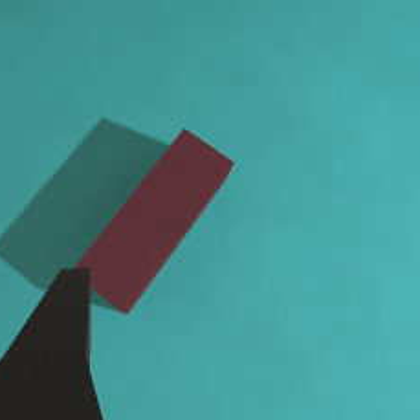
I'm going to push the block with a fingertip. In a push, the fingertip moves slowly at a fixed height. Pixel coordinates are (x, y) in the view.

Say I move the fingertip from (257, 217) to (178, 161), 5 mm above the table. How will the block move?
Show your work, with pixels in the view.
In the view, it goes mostly left.
The center of mass is at (155, 221).
The push's line passes above the center of mass.
Pushing left, above the center of mass, turns it counterclockwise.
Answer: It slides, and turns counterclockwise by about 30° (seen from above).
